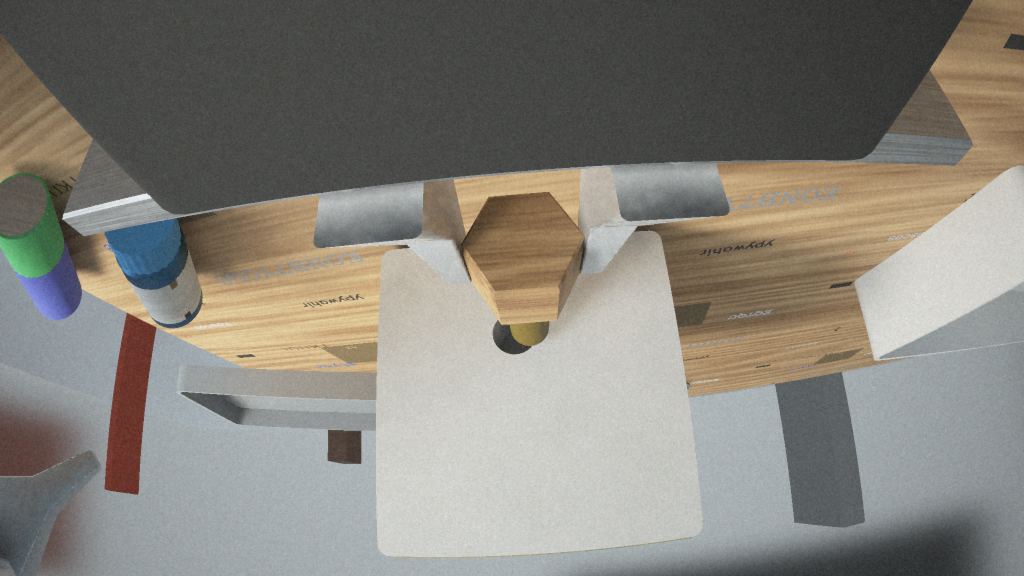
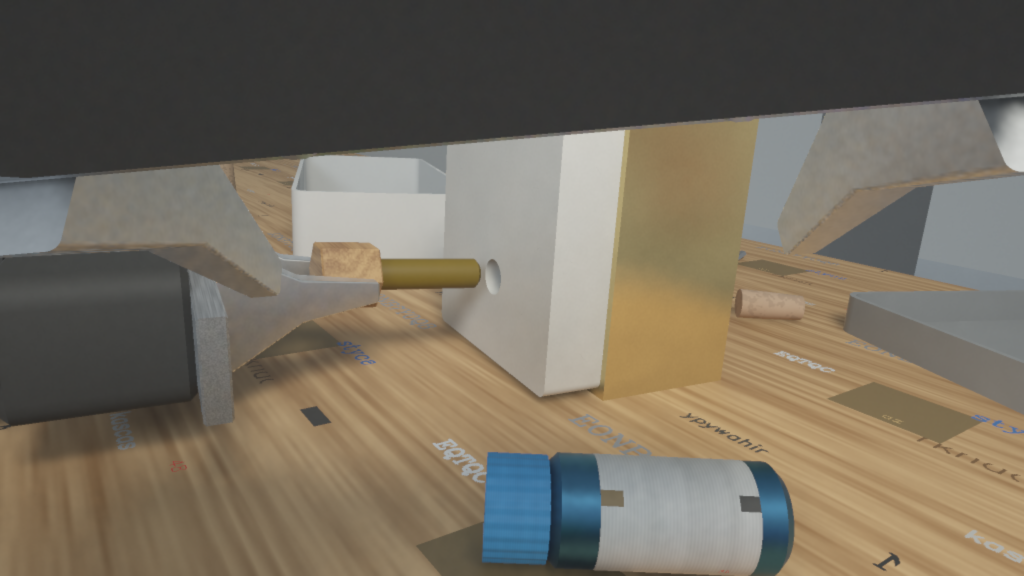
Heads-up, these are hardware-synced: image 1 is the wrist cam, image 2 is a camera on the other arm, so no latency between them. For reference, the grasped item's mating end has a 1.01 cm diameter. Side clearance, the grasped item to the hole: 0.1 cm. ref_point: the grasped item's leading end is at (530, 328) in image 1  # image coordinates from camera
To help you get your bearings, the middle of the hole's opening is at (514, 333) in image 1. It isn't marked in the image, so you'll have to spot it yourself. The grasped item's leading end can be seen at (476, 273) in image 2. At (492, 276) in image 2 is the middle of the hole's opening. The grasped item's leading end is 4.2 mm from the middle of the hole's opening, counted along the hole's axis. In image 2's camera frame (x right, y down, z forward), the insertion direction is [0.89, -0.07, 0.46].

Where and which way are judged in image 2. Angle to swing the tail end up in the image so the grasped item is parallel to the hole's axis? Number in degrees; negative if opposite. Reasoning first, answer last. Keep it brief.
Leading end at (476, 273)
50 mm back along its center line: (328, 274)
If it were straight, that would be at (328, 282)
The difference has a component of 7.8 px up in the image
At about 3.25 px/mm, that's 7.8 / 3.25 = 2.4 mm
Its tail end leans asin(2.4 / 50) = 3° that way, so its leading end points down in the image
Answer: -3
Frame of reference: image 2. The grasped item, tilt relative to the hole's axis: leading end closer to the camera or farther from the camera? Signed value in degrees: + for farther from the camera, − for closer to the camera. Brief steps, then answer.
Leading end at (476, 273)
50 mm back along its center line: (328, 274)
If it were straight, that would be at (328, 282)
The difference has a component of 0.5 px closer to the camera
At about 0.7 px/mm, that's 0.5 / 0.7 = 0.7 mm
Its tail end leans asin(0.7 / 50) = 1° that way, so its leading end points farther from the camera
Answer: 1
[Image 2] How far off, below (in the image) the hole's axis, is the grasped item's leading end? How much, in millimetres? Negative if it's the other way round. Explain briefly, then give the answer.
Leading end at (476, 273), hole at (492, 276)
Gap along the axis ≈ 4.2 mm
Pushed straight in, it lands at (487, 272)
Its miss has a component of 4.7 px up in the image
Scale that way ≈ 2.92 px/mm
Offset = 4.7 / 2.92 = 1.6 mm
Answer: -1.6
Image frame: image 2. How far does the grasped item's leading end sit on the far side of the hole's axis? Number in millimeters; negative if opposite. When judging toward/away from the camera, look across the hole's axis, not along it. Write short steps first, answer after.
Image 2: leading end at (476, 273), hole at (492, 276)
Image 1: leading end at (530, 328), hole at (514, 333)
Let g be the gap along the axis, d the offset away from image 2's camera, and s the offset downward in image 2
s ≈ -1.6 mm
In image 2 it looks 5.5 mm out along the axis: 0.9 g + 0.43 d = 5.5
In image 1 it looks 4.2 mm across the axis (right is positive): 0.99 d - 0.17 s = 4.2
Solving: g = 4.2 mm, d = 4.0 mm
Answer: 4.0
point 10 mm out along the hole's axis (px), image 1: (512, 320)
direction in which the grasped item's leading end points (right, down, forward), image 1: [0.06, 0.35, 0.94]
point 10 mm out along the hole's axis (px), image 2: (465, 278)
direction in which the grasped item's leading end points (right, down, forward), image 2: [0.88, -0.02, 0.47]
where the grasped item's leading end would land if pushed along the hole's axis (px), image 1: (530, 333)
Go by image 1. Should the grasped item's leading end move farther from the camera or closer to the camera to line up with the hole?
farther
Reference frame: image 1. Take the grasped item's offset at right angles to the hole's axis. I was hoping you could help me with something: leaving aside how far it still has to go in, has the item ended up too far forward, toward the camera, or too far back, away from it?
forward
